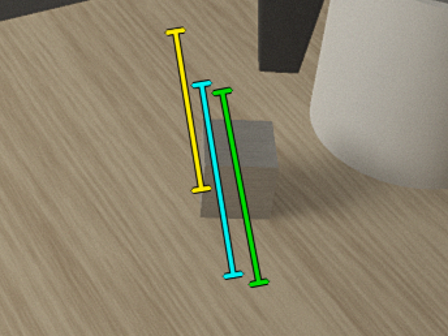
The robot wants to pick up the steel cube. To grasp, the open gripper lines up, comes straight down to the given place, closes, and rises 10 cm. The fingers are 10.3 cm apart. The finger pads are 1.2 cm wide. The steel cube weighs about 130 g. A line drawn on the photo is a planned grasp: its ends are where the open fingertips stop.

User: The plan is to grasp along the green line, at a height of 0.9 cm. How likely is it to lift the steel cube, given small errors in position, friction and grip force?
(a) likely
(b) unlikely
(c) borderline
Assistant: a
